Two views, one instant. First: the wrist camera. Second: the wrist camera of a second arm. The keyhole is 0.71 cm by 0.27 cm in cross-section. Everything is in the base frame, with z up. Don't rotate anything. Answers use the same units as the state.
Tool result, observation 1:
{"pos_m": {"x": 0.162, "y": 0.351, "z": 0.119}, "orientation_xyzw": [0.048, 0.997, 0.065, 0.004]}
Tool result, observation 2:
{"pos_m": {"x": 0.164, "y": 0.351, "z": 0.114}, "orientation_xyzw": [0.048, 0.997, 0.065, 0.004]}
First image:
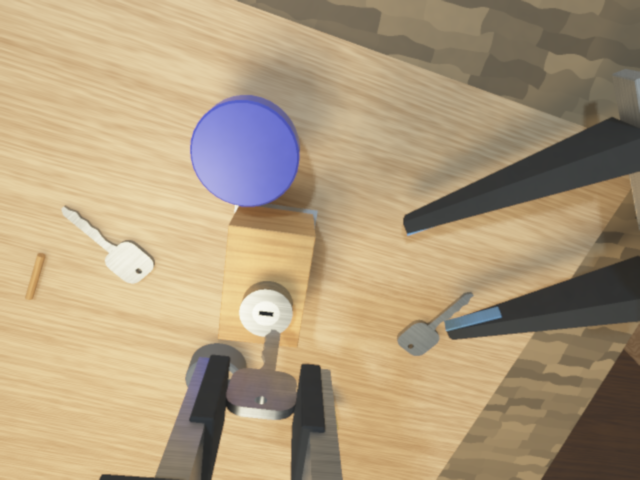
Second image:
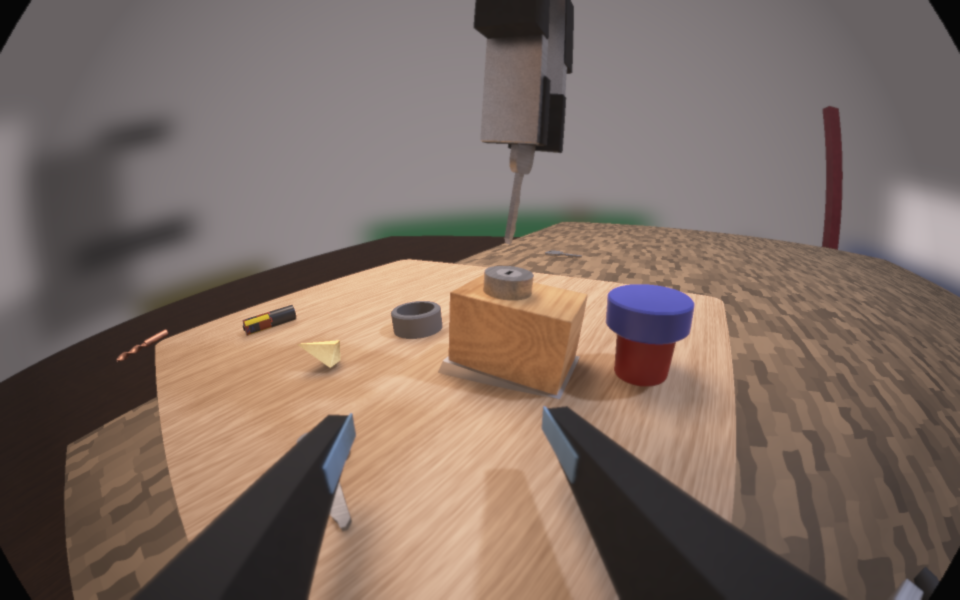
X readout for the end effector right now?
0.164
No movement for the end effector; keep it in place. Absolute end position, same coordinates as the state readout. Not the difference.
{"x": 0.164, "y": 0.351, "z": 0.114}
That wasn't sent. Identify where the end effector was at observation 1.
{"x": 0.162, "y": 0.351, "z": 0.119}
